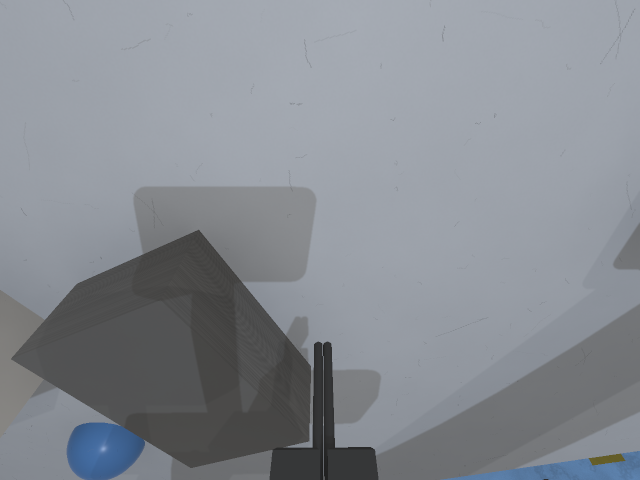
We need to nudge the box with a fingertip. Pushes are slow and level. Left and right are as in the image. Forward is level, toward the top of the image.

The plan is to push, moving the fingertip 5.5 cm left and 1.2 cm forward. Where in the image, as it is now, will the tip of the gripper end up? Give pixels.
[178, 332]

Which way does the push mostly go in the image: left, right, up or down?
left

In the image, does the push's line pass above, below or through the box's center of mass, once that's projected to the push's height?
Above it

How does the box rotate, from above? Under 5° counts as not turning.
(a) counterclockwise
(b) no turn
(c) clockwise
a

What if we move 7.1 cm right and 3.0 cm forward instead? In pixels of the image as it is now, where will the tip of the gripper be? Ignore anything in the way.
[527, 298]

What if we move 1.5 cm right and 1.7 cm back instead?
[358, 377]

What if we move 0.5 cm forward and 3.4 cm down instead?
[322, 283]
